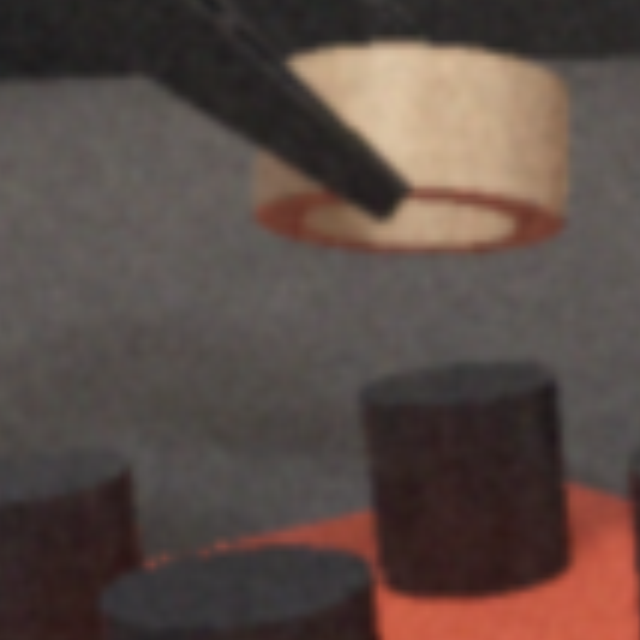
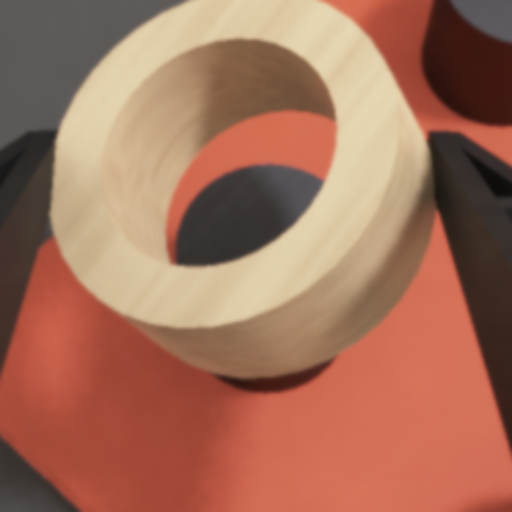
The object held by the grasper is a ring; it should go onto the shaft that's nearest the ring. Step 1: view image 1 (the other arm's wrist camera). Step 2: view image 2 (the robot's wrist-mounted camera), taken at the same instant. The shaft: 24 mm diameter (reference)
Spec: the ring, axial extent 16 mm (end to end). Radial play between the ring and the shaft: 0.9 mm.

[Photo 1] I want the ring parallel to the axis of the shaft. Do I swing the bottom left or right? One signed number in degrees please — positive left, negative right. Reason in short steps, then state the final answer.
Bottom at (409, 224)
10 mm back along its center line: (411, 142)
If it were straight, that would be at (400, 140)
The difference has a component of 10.7 px right
At about 8.28 px/mm, that's 10.7 / 8.28 = 1.3 mm
Its top leans asin(1.3 / 10) = 7° that way, so its bottom points left
So: -7
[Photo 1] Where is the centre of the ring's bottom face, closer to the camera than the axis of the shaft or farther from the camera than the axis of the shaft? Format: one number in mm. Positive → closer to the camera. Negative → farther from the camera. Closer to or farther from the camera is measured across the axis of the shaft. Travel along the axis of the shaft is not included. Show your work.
Photo 1: bottom at (409, 224), shaft at (458, 382)
Photo 2: bottom at (270, 213), shaft at (269, 247)
Let g be the gap along the axis, d the offset away from photo 1's camera, and s the offset to the right in photo 1
s ≈ -3.9 mm
In photo 1 it looks 19.4 mm out along the axis: 0.98 g + 0.2 d = 19.4
In photo 2 it looks 0.0 mm across the axis (right is positive): -0.92 d - 0.38 s = 0.0
Solving: g = 19.5 mm, d = 1.6 mm
So: -1.6
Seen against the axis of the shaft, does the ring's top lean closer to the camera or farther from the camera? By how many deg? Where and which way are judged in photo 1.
20 deg farther
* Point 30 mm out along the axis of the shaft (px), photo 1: (432, 133)
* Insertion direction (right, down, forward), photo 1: [0.11, 0.99, 0.09]
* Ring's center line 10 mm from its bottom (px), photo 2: (238, 175)
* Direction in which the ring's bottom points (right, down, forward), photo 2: [0.36, 0.43, 0.83]
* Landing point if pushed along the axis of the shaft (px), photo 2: (267, 278)
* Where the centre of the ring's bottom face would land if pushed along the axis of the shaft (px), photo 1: (425, 382)
